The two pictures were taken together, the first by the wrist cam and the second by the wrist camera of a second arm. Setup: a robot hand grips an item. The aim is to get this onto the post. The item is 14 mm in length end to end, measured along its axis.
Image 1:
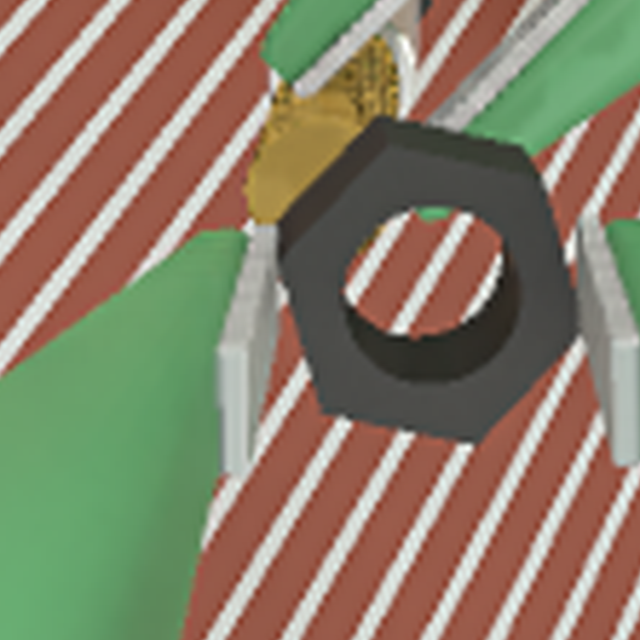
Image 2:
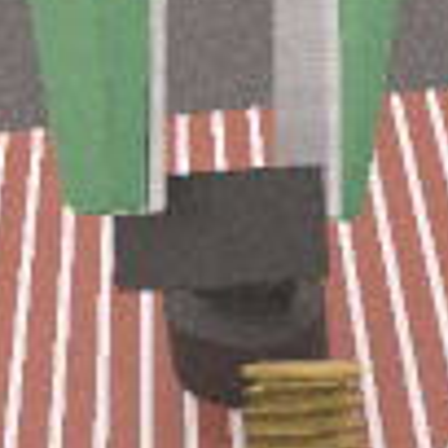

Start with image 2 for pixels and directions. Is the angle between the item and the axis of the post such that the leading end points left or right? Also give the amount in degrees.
Right, 4 degrees

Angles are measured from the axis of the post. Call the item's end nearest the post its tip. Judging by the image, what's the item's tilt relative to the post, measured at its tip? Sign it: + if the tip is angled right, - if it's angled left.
4°

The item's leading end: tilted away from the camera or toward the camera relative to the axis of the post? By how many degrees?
Away, 3 degrees

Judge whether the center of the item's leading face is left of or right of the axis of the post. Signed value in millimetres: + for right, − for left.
-9.8

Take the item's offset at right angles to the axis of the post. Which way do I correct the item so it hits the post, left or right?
right

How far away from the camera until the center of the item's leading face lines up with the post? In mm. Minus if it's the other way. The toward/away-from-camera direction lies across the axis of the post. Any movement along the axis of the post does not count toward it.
4.6

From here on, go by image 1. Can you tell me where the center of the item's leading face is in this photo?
[419, 254]

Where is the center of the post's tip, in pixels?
[320, 192]

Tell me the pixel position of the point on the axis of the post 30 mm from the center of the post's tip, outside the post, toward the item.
[304, 277]

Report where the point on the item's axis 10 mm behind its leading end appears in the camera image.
[429, 284]

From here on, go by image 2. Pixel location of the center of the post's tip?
[303, 364]

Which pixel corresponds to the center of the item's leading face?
[224, 281]

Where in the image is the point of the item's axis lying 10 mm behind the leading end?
[219, 201]

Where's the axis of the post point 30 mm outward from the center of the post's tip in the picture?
[302, 128]

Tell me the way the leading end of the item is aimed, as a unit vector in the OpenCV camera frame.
[0.07, 0.99, -0.08]

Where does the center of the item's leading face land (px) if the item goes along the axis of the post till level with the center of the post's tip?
[224, 367]

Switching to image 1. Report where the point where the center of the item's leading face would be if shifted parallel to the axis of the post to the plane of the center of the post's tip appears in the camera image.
[418, 225]

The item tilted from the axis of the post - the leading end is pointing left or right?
Left

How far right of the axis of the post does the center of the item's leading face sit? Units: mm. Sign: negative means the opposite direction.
10.2

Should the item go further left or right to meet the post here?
left
